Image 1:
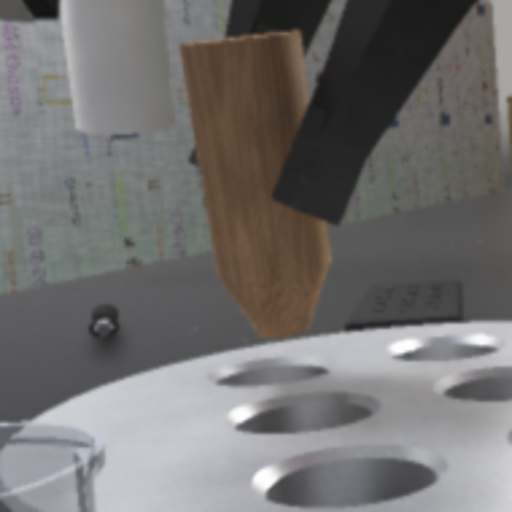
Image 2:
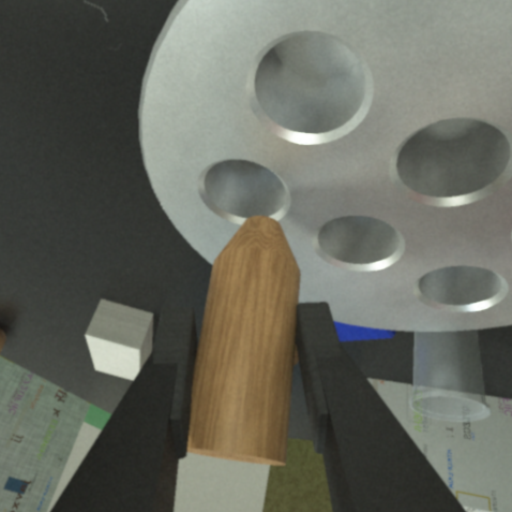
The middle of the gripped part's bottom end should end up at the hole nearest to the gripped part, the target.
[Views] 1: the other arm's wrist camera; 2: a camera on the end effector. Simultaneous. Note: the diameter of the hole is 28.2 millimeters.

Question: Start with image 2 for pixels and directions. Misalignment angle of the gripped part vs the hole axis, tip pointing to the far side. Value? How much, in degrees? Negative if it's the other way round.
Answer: -5

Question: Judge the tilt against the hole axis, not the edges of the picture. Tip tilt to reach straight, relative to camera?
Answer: 5° away from the camera.

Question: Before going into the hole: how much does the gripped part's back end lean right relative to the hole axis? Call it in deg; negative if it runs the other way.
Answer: 5

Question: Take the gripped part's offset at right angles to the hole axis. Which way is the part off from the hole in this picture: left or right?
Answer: right
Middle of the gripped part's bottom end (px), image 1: (283, 330)
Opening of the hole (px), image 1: (272, 370)
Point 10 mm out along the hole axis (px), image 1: (268, 330)
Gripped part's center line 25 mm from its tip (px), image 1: (268, 227)
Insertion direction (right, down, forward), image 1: [0.07, 0.99, 0.12]
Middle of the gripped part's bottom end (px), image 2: (262, 226)
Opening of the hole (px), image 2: (243, 195)
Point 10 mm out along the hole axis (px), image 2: (236, 218)
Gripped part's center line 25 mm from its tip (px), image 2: (253, 298)
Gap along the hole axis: 11 mm
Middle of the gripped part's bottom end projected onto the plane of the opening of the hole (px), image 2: (268, 200)
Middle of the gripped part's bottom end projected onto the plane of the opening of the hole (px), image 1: (288, 375)

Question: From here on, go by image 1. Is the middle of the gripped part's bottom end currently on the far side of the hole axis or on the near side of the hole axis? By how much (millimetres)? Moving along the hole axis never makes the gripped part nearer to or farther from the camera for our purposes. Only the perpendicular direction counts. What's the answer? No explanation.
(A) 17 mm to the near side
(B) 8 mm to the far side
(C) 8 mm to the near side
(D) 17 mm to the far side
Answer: C

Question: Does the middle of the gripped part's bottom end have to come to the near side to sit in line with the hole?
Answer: No
